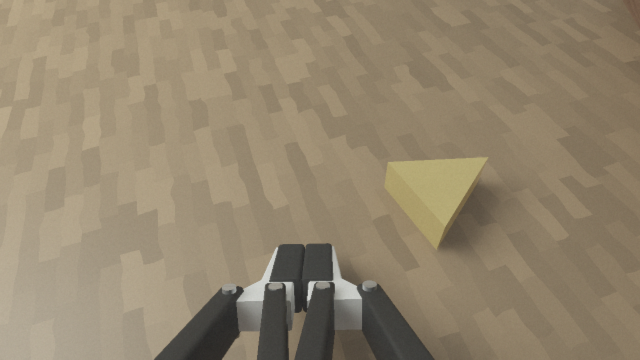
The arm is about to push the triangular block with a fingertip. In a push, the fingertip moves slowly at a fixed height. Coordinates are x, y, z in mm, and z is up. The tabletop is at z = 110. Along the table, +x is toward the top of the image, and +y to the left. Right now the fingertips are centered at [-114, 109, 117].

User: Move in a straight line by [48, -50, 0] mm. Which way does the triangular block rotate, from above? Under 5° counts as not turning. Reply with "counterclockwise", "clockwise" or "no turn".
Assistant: clockwise

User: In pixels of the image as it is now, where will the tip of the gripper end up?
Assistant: [409, 170]

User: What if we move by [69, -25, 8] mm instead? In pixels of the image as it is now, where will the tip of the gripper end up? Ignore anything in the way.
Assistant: [356, 129]

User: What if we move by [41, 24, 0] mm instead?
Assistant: [258, 183]
